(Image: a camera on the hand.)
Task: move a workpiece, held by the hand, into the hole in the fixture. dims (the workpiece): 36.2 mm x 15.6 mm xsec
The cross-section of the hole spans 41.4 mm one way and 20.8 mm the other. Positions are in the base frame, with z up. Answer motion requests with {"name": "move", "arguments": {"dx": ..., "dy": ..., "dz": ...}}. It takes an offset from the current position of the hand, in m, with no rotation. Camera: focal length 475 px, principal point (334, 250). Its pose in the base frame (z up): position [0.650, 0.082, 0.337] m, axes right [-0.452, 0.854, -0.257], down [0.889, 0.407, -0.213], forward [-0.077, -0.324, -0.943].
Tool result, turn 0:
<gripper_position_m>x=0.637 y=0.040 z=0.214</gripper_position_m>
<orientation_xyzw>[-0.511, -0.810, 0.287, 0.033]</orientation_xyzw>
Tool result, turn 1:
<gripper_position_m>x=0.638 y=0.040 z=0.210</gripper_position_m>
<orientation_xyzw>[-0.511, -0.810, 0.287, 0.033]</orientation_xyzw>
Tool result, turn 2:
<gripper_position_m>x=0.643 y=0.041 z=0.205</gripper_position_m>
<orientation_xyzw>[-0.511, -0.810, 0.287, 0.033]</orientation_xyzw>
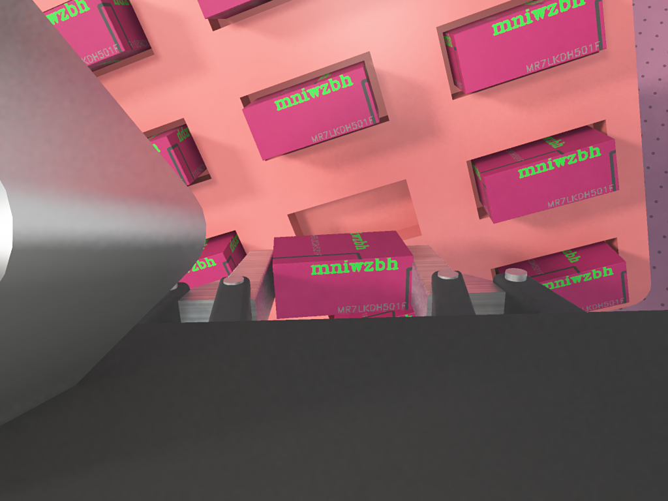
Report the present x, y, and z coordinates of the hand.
x=0.643 y=0.041 z=0.205
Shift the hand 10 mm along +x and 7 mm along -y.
{"name": "move", "arguments": {"dx": 0.010, "dy": -0.007, "dz": 0.000}}
